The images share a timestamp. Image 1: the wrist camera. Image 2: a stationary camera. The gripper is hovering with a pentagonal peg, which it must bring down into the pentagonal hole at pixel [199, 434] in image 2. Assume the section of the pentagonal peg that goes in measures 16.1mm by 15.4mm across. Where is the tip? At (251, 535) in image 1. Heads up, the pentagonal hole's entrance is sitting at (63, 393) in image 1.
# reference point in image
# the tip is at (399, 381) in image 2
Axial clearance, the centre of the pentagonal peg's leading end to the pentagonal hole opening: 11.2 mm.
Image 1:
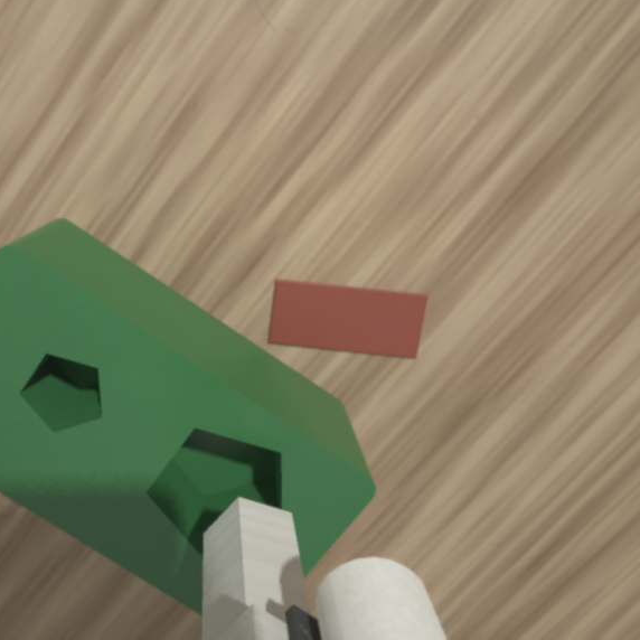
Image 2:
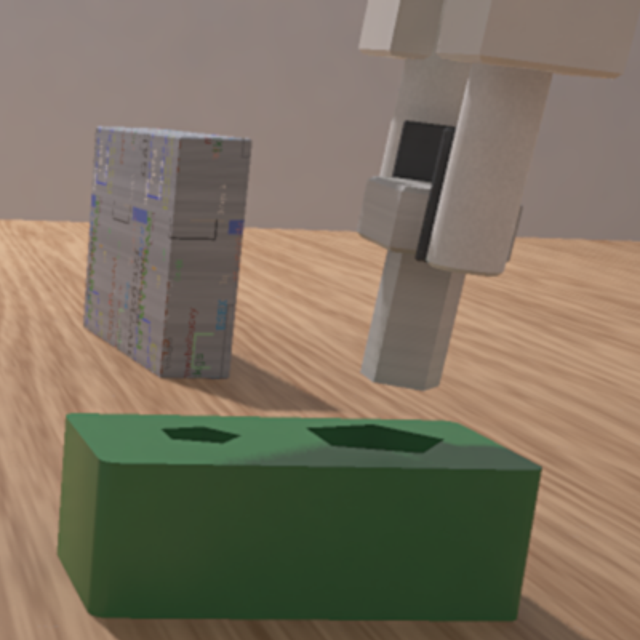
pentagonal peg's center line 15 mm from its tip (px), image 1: (258, 613)
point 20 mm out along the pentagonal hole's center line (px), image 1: (25, 453)
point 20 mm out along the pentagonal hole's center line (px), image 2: (209, 336)
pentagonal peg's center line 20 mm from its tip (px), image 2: (421, 284)
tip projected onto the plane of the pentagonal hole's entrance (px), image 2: (392, 434)
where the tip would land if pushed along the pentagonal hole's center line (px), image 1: (249, 493)
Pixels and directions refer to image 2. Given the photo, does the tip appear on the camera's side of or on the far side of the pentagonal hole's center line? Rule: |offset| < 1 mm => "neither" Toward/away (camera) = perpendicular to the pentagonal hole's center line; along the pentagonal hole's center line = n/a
far side
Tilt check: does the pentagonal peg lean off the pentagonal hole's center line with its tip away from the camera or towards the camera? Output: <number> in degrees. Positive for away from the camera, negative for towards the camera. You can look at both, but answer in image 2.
1
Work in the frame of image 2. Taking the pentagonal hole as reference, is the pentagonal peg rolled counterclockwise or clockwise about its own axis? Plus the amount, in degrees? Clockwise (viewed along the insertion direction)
clockwise, 4°
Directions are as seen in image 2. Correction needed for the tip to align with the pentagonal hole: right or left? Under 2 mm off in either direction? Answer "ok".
left
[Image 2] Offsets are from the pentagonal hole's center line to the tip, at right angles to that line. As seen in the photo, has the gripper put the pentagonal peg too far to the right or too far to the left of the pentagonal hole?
It has put it too far to the right.
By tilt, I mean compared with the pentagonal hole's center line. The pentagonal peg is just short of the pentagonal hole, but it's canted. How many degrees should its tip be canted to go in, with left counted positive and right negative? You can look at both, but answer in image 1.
-3°
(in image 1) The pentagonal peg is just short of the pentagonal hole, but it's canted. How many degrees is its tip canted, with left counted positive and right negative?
+3°
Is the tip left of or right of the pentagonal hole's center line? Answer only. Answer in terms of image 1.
right
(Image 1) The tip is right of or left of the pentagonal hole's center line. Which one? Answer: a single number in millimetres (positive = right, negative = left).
40
